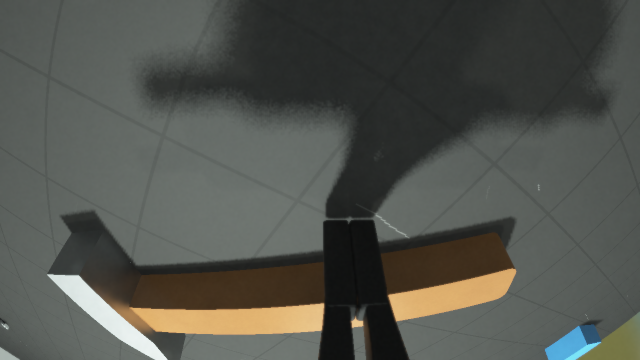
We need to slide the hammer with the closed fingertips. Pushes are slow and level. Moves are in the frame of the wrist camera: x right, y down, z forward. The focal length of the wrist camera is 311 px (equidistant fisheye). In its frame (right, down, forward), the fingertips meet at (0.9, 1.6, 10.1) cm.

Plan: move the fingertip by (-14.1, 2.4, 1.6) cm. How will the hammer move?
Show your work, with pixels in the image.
The push goes from (348, 228) to (62, 258).
In the image, it goes mostly left.
The center of mass is at (138, 305). Projected to the push's height, it's at (141, 294).
The push's line passes above the center of mass.
Pushing left, above the center of mass, turns it counterclockwise.
Answer: It slides, and turns counterclockwise by about 45° (seen from above).

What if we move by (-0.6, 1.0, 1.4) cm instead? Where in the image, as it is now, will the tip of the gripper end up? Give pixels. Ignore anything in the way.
(328, 247)

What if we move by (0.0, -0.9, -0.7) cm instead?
(350, 204)
